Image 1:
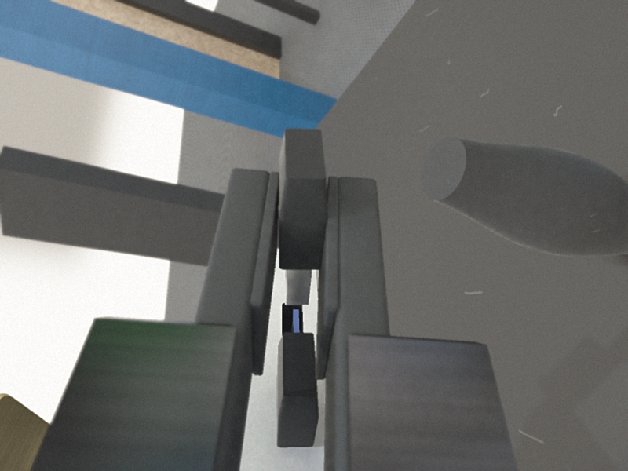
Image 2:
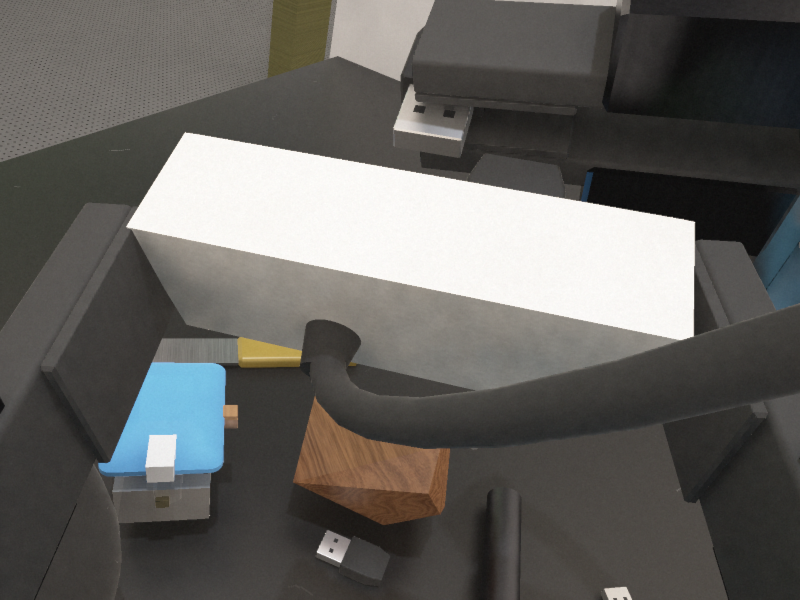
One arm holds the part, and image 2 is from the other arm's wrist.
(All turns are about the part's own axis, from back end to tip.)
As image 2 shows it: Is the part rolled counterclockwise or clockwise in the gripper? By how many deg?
5° clockwise
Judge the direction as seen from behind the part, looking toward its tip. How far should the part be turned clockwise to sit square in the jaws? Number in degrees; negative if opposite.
5
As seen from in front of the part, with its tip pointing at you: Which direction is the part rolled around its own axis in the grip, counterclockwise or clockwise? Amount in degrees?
5° clockwise
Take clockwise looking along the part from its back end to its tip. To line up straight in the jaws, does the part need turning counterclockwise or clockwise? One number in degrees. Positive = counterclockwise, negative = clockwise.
-5
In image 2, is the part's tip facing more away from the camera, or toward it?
Toward
